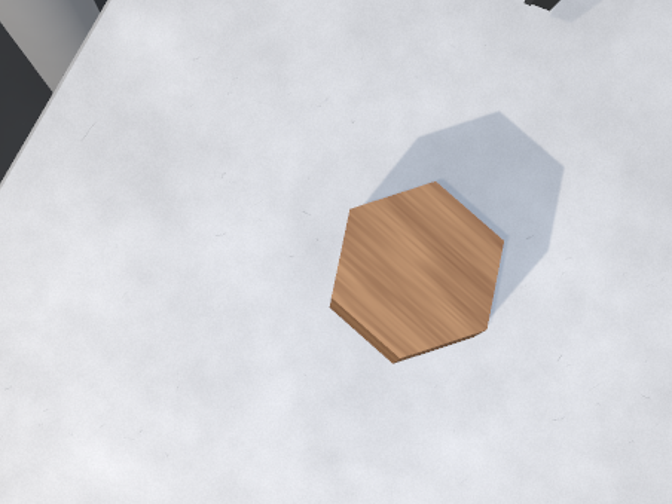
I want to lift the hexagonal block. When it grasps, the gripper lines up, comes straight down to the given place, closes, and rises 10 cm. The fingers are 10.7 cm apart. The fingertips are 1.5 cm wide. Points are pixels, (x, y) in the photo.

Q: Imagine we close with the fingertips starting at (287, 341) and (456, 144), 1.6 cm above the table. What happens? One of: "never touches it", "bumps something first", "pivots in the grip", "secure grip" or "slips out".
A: secure grip
